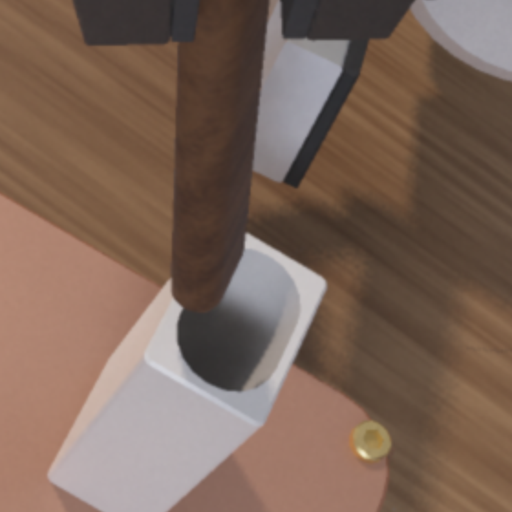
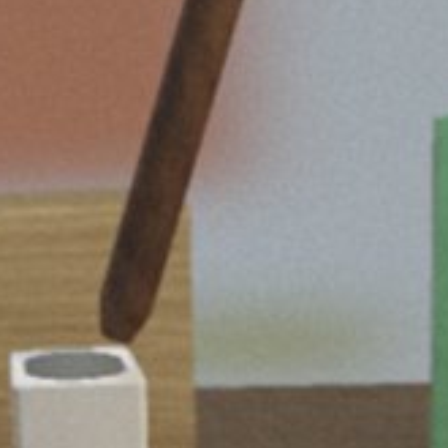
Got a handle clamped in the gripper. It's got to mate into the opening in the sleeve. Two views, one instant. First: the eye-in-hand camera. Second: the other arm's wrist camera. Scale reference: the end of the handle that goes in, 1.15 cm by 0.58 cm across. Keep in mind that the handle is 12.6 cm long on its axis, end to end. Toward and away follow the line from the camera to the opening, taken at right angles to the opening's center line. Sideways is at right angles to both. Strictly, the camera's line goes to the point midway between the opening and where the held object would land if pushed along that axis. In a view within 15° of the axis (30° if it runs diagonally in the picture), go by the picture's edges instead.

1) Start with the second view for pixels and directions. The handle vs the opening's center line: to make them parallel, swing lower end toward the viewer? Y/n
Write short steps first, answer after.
If it were straight, the handle would be seen about 80° from end-on
It's seen about 83° from end-on
Its upper end leans 83 - 80 = 3° away from the viewer, so its lower end points toward the viewer
Answer: No
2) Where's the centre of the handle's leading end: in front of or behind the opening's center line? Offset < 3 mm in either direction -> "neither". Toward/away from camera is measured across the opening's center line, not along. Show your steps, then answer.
The second view: lower end at (115, 337), opening at (73, 365)
The first view: lower end at (206, 286), opening at (239, 318)
Let g be the gap along the axis, d the offset away from the second view's camera, and s the offset to the right in the second view
s ≈ 5.2 mm
In the second view it looks 3.1 mm out along the axis: 0.98 g + 0.2 d = 3.1
In the first view it looks 0.1 mm out along the axis: 0.51 g - 0.85 d - 0.14 s = 0.1
Solving: g = 3.0 mm, d = 0.8 mm
Answer: neither
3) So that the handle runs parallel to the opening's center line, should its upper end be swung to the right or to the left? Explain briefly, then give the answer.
Lower end at (115, 337)
30 mm back along its center line: (185, 94)
If it were straight, that would be at (107, 85)
The difference has a component of 78.7 px to the right
At about 8.57 px/mm, that's 78.7 / 8.57 = 9.2 mm
Its upper end leans asin(9.2 / 30) = 18° that way, so its lower end points to the left
Answer: Left
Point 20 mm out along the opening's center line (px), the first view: (306, 243)
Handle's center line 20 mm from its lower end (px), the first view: (213, 182)
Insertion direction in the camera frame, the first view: [-0.30, 0.45, 0.84]
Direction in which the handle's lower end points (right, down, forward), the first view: [-0.01, 0.57, 0.82]
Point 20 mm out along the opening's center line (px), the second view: (67, 199)
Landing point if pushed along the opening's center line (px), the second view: (116, 362)
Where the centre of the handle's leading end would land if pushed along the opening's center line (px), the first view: (197, 297)
